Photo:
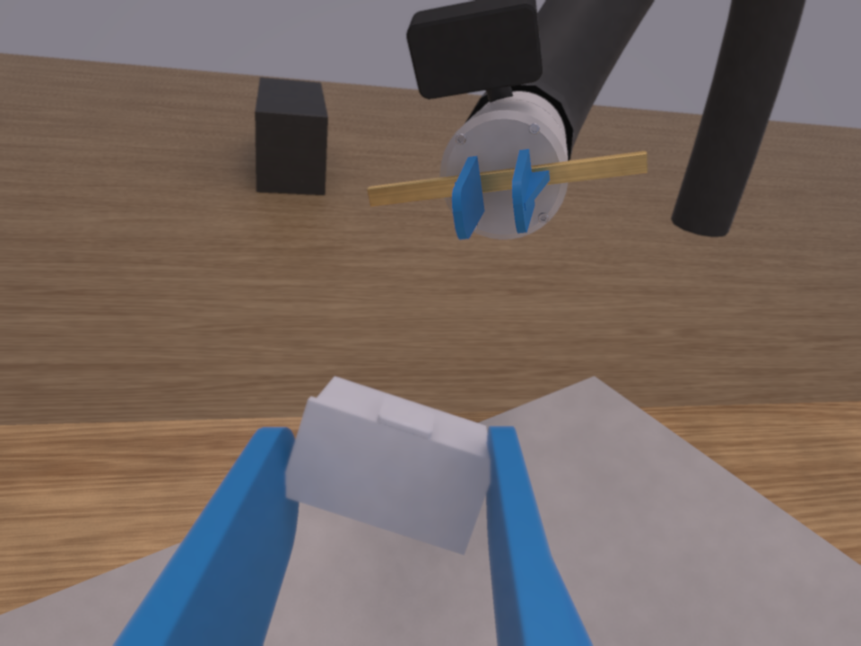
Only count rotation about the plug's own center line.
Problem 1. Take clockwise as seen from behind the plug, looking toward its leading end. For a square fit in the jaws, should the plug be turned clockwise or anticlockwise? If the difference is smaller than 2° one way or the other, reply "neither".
Anticlockwise
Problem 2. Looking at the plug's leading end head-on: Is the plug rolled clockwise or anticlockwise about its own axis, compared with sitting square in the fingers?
Anticlockwise
